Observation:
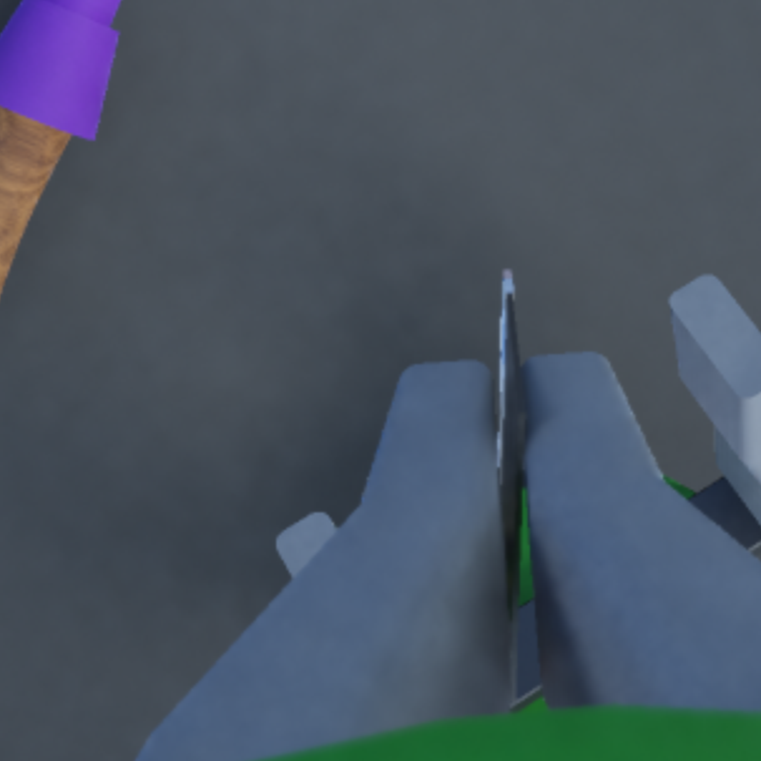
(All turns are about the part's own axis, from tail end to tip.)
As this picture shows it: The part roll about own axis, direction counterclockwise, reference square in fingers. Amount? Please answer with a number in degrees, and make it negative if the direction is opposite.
-5
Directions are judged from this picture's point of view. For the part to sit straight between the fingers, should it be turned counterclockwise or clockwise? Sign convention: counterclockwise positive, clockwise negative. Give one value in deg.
+5
